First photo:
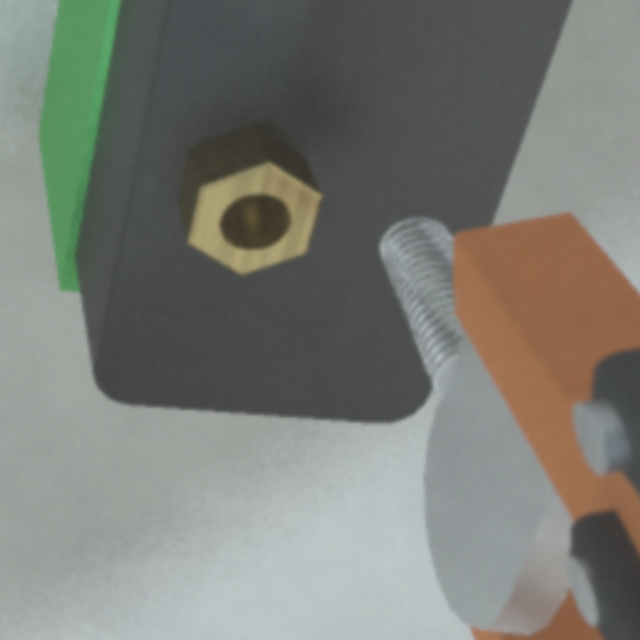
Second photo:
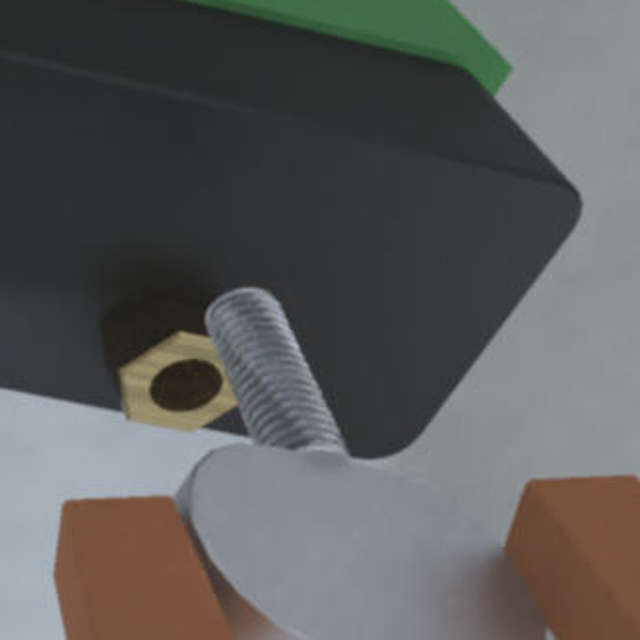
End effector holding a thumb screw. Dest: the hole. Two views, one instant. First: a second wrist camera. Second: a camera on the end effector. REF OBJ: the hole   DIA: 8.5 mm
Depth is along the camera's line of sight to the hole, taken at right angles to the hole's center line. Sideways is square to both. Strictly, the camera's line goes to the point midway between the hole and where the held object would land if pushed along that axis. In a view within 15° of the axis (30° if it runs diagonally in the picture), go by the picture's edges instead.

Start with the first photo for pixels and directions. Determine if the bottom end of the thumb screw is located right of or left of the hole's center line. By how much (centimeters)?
Right, 1.58 cm
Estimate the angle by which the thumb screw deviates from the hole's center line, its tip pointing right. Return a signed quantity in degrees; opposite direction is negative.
+2
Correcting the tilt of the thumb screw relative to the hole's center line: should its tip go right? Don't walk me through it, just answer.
No
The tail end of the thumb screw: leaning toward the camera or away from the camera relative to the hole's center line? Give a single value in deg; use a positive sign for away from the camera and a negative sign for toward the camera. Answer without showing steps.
-2
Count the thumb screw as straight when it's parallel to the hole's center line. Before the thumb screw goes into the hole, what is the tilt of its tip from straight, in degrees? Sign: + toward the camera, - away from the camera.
-2°
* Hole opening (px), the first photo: [255, 222]
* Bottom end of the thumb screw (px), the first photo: [414, 243]
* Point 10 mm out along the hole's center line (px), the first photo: [274, 275]
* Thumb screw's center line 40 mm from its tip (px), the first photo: [533, 515]
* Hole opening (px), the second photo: [186, 385]
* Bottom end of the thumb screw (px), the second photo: [241, 312]
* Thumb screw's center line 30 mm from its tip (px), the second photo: [339, 538]
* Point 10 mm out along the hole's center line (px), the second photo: [212, 447]
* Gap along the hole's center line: 0.63 cm
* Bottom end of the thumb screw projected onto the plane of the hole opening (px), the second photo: [222, 275]
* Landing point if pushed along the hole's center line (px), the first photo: [398, 210]
